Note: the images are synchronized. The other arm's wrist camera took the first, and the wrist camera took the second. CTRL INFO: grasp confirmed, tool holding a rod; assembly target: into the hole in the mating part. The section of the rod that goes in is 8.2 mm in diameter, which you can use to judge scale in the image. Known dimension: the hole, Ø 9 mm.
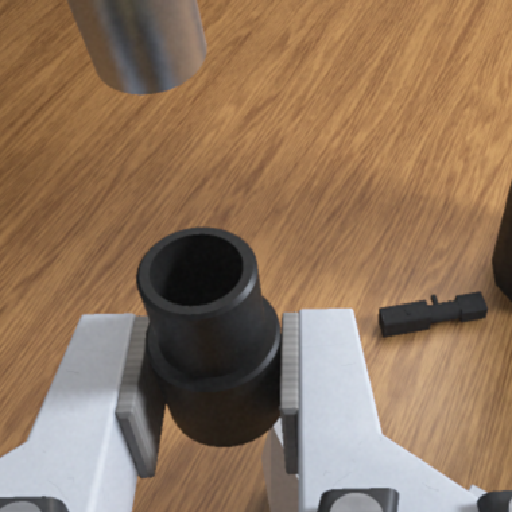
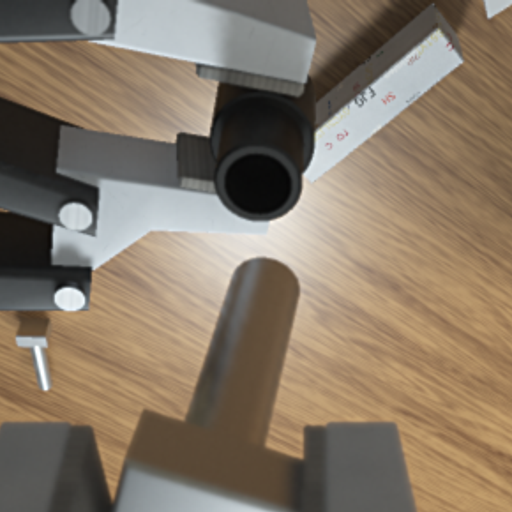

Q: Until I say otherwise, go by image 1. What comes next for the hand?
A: Tilt the rod's back end 3 deg right and 6 deg away from the camera, pivoting on its tip. Shift the rod 0.6 mm left and 1.9 mm toward the camera. Then slide it straight in.
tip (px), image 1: (150, 53)
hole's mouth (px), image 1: (196, 268)
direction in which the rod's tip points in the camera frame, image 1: [0.05, 0.44, 0.90]
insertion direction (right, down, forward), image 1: [0.02, 0.54, 0.84]
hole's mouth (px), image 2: (258, 184)
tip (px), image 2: (265, 287)
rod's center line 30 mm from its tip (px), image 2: (216, 465)
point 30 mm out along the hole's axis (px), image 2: (243, 331)
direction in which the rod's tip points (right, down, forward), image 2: [0.11, -0.70, 0.71]
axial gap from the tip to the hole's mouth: 21.4 mm
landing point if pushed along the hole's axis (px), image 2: (272, 188)
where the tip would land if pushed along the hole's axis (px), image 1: (198, 252)
